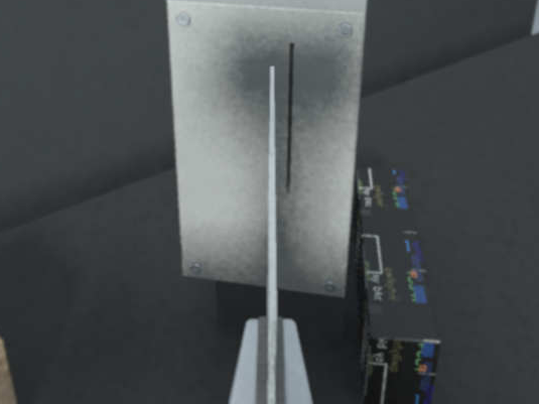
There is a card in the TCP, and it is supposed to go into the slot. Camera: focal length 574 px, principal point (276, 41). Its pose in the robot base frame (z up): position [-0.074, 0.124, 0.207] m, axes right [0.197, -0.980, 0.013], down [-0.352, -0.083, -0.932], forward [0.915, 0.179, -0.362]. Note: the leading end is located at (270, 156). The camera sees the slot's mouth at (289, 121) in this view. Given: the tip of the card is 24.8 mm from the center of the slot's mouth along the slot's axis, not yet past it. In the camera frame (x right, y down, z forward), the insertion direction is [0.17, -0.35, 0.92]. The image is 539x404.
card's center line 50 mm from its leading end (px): (270, 285)
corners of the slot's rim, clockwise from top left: (289, 45), (293, 45), (290, 190), (286, 190)
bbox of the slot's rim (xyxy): [286, 45, 293, 190]
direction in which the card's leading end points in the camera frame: [-0.01, -0.32, 0.95]
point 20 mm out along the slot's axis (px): (279, 155)
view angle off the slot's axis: 30 degrees
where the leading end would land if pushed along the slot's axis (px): (284, 114)

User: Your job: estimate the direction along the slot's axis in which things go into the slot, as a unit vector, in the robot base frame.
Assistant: [1.00, 0.03, 0.00]

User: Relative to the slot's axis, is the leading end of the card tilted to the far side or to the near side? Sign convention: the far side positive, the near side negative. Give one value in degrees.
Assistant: +5

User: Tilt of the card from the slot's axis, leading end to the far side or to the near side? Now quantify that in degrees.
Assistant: far side, 5 degrees

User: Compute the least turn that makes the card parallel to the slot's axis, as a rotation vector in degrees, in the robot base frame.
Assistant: [0, -3, -10]

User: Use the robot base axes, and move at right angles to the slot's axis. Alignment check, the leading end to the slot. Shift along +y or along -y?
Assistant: -y

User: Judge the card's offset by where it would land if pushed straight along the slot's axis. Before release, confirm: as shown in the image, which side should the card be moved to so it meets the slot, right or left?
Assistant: Right

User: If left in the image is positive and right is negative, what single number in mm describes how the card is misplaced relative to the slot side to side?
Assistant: +2.4 mm

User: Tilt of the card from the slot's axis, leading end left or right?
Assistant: left

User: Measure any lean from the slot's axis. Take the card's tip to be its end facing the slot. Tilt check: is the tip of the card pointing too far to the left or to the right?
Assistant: left

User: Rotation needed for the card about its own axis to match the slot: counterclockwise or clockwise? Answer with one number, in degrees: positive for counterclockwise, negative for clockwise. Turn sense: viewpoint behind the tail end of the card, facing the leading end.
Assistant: 0

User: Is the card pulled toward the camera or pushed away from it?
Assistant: pulled

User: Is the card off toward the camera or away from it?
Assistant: toward

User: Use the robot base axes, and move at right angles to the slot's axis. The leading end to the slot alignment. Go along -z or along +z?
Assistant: -z
